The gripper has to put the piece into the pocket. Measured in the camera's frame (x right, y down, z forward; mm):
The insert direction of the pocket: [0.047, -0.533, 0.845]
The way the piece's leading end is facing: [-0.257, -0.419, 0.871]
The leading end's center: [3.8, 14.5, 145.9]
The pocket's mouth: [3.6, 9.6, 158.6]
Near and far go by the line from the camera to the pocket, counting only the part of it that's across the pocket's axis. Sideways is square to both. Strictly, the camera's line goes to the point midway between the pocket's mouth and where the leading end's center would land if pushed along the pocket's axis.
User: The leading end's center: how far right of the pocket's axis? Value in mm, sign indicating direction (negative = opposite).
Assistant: +0.8
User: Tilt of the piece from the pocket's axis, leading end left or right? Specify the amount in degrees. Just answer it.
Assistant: left, 17°
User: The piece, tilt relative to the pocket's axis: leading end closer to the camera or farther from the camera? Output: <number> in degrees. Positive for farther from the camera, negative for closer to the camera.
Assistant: +7
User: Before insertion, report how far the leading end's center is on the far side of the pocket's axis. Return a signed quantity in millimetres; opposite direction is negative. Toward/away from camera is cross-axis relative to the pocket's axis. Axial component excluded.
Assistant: -2.7
